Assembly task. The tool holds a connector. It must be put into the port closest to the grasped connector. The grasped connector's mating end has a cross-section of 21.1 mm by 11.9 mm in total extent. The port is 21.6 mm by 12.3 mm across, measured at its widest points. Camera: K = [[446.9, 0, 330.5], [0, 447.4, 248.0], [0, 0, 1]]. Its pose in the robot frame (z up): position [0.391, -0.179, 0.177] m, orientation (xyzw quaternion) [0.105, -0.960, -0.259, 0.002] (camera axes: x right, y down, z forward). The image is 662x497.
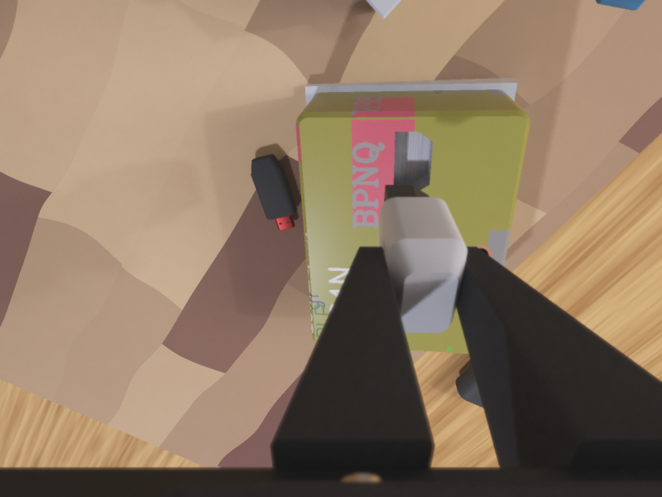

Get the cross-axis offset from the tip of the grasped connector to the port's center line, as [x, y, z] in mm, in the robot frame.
[-2.0, -4.6, 0.2]

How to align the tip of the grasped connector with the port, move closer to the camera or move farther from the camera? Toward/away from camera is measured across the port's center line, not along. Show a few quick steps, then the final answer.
Leading end at x=404, y=219, port at x=412, y=163
Gap along the axis ≈ 34.4 mm
Pushed straight in, it lands at x=402, y=174
Its miss has a component of 10.3 px farther from the camera
Scale that way ≈ 2.81 px/mm
Offset = 10.3 / 2.81 = 3.7 mm
Answer: Closer

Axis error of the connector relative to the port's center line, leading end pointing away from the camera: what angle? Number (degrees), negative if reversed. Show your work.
If it were straight, the connector would be seen about 26° from end-on
It's seen about 30° from end-on
Its tail end leans 30 - 26 = 4° farther from the camera, so its leading end points closer to the camera
Answer: -4

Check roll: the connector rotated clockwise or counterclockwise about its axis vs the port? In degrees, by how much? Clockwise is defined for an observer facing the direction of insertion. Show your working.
Across its leading end, its midline runs from x=382, y=219 to x=425, y=219
Matched to the port, that would run from x=382, y=220 to x=425, y=218
So it's rolled about 2° clockwise
Answer: 2° clockwise

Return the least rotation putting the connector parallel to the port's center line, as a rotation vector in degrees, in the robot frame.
[1, 8, 0]

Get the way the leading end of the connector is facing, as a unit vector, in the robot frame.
[0.06, -0.04, -1.00]

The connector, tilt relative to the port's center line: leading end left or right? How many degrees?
7° left

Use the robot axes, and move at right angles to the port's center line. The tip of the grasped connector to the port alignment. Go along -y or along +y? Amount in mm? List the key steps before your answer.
Move right ≈ 3.5 mm, along [-0.94, -0.33, 0.08]
Move farther from the camera ≈ -3.7 mm, along [-0.33, 0.94, 0.01]
y: 3.5 × -0.33 + -3.7 × 0.94 = -4.6 mm
Answer: 4.6 mm -y

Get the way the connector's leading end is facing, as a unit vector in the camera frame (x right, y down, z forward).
[0.00, -0.54, 0.84]

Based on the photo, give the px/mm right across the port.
3.0

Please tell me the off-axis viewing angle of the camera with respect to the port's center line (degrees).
19

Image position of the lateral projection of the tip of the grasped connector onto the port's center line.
x=416, y=206

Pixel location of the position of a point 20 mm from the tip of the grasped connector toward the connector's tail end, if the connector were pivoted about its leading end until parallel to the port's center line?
x=404, y=256
